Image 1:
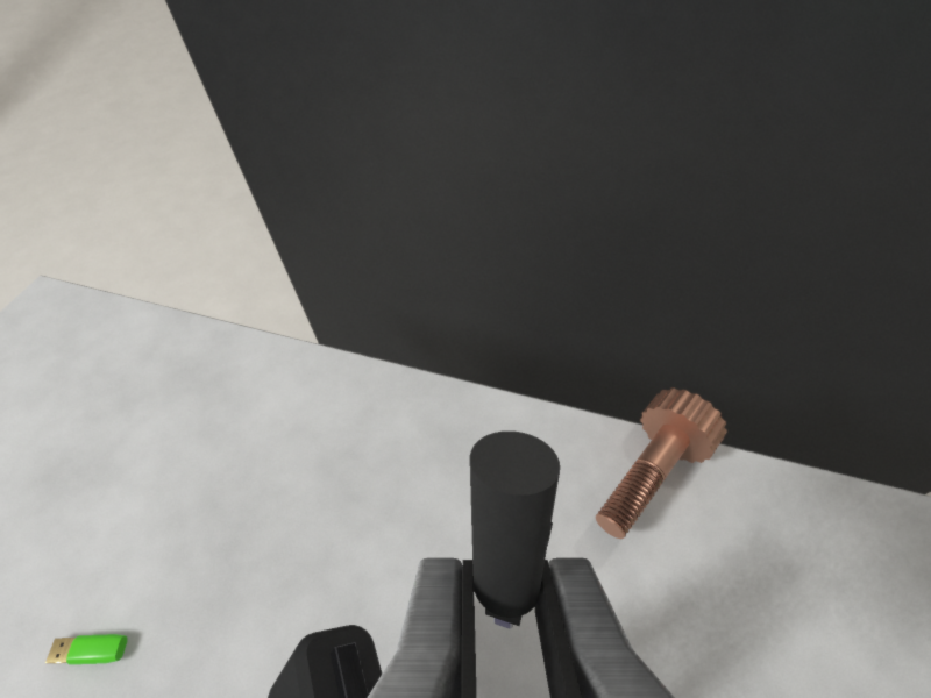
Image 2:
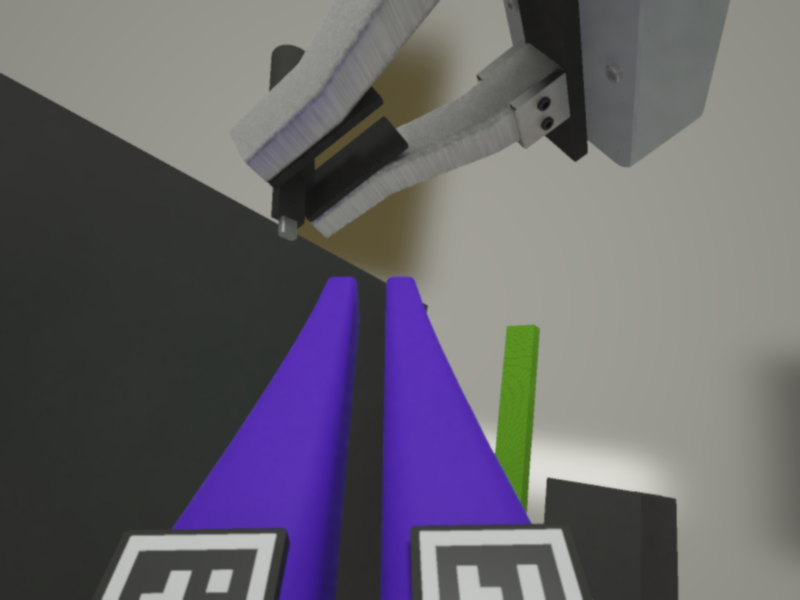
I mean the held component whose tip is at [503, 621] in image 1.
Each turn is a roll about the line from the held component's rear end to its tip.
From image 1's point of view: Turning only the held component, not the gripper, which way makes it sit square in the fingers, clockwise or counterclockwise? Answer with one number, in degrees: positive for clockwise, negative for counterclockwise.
-19
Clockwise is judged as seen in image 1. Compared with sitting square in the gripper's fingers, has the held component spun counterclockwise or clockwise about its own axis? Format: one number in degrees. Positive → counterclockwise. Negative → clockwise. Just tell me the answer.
-19
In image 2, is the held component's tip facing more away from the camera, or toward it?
Toward
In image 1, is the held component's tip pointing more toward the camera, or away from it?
Away
